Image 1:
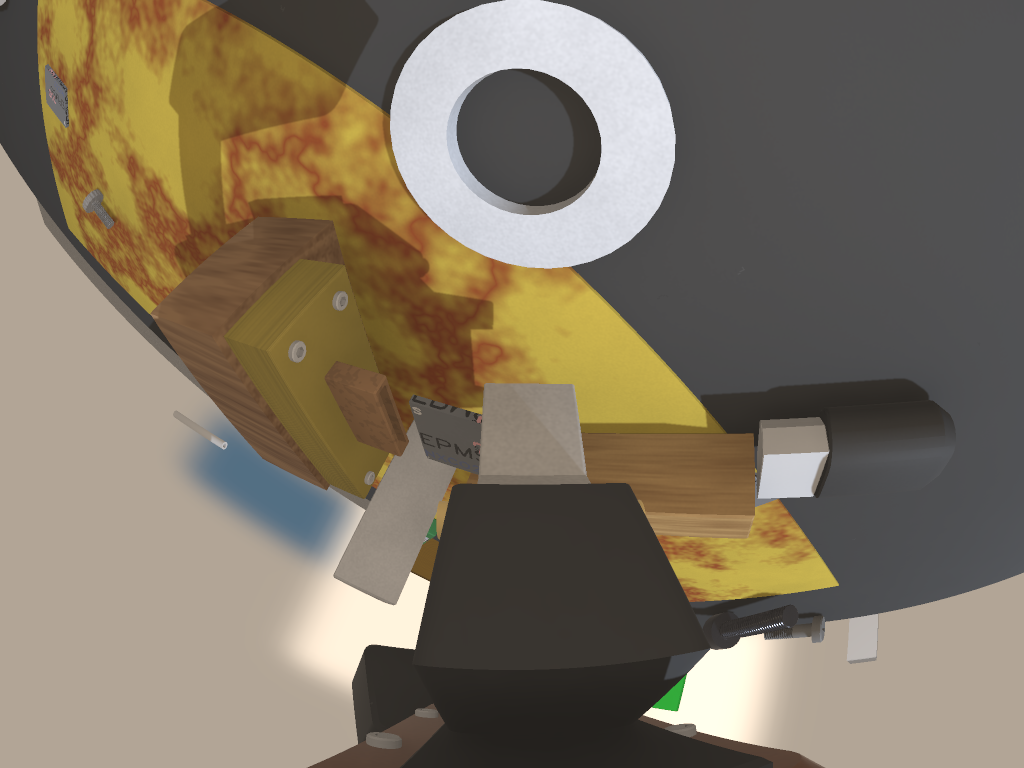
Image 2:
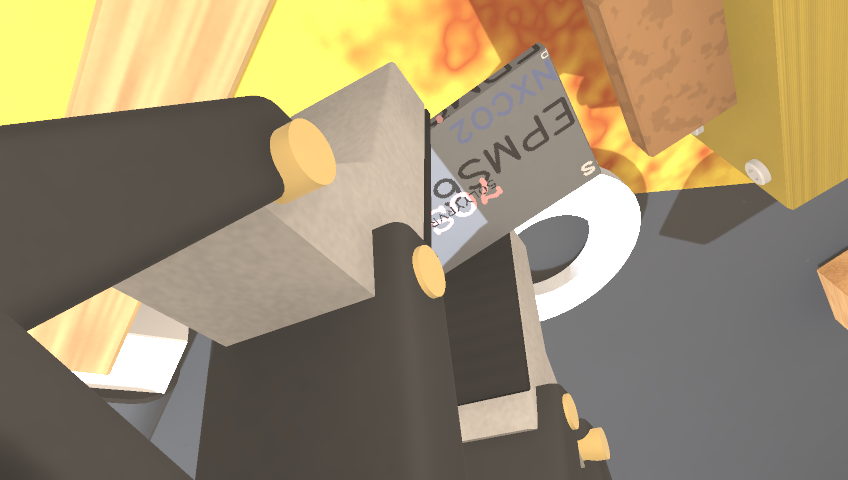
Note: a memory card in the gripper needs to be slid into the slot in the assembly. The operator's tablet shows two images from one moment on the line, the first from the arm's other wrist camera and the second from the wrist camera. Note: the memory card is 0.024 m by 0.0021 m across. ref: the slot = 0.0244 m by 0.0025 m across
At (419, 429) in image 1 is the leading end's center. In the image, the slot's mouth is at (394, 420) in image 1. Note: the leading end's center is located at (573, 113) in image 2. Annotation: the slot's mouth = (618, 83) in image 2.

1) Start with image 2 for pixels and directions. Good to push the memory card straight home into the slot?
Yes. It's lined up and straight, so guide it straight in.
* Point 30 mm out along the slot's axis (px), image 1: (515, 458)
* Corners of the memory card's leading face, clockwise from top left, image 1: (412, 394), (429, 450), (426, 457), (408, 401)
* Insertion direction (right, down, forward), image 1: [-0.95, -0.25, 0.18]
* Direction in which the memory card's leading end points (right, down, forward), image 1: [-0.95, -0.25, 0.18]
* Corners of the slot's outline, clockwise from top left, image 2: (586, 4), (596, 11), (643, 147), (634, 139)
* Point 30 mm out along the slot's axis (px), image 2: (435, 207)
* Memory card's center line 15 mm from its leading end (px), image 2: (482, 175)
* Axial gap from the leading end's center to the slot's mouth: 7 mm
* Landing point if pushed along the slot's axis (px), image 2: (618, 83)
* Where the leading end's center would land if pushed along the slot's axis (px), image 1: (394, 420)
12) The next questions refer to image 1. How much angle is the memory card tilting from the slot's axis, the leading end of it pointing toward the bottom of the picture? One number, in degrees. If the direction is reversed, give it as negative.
0
